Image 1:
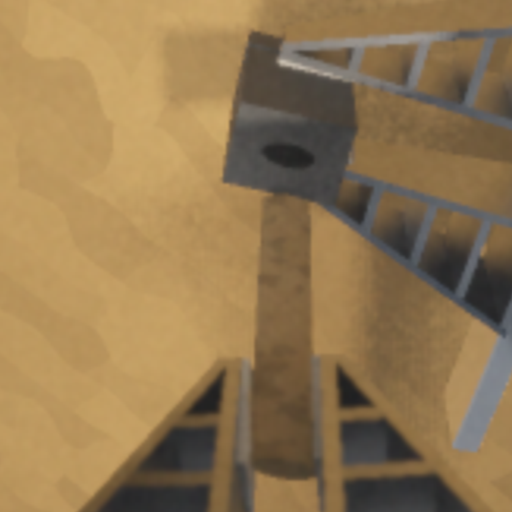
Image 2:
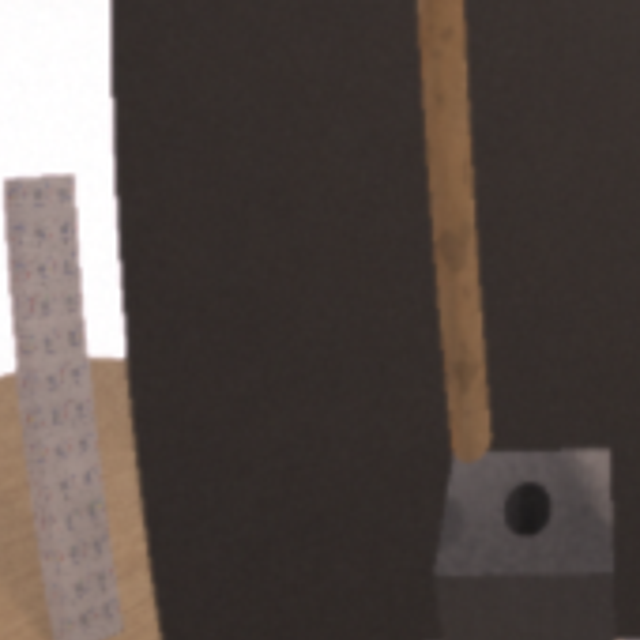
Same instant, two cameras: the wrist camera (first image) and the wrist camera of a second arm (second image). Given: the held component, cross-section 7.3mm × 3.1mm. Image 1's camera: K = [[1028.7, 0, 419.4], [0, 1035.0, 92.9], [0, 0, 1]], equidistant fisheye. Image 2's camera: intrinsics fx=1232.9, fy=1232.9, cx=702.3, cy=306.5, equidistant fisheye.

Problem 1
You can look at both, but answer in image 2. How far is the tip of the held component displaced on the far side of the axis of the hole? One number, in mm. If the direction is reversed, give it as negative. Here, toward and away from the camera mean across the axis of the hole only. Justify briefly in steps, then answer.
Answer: Image 2: tip at [471, 439], hole at [527, 508]
Image 1: tip at [286, 203], hole at [288, 155]
Let g be the gap along the axis, d the offset away from image 2's camera, and s the offset to the right in image 2
s ≈ -4.2 mm
In image 2 it looks 5.9 mm out along the axis: 0.83 g + 0.56 d + 0.01 s = 5.9
In image 1 it looks -0.2 mm across the axis (right is positive): -0.99 d + 0.12 s = -0.2
Solving: g = 7.4 mm, d = -0.3 mm
=> -0.3

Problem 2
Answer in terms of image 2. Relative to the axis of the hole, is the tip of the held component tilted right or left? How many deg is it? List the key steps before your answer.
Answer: Tip at [471, 439]
30 mm back along its center line: [444, 77]
If it were straight, that would be at [447, 77]
The difference has a component of 2.9 px left
At about 13.86 px/mm, that's 2.9 / 13.86 = 0.2 mm
Its back end leans asin(0.2 / 30) = 0° that way
=> 0°

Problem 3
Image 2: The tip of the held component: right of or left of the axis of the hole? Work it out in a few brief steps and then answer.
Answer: Tip at [471, 439], hole at [527, 508]
Gap along the axis ≈ 7.4 mm
Pushed straight in, it lands at [478, 513]
Its miss has a component of 49.6 px left
Scale that way ≈ 11.77 px/mm
Offset = 49.6 / 11.77 = 4.2 mm
=> left

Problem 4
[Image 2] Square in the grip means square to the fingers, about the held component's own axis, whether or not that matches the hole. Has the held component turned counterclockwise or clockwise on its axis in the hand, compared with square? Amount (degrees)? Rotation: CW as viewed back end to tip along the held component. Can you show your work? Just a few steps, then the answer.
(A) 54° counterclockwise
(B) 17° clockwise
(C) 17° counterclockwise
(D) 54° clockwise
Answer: Across its tip, its midline runs from [453, 439] to [490, 438]
Square in the fingers, that would run from [453, 442] to [489, 436]
So it's rolled about 17° clockwise
=> B
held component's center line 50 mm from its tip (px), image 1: [283, 433]
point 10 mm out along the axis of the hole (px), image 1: [288, 187]
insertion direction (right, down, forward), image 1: [-0.11, -0.41, 0.91]
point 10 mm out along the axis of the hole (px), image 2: [521, 406]
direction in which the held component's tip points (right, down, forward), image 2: [-0.01, 0.91, 0.42]
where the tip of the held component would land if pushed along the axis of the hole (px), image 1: [286, 179]
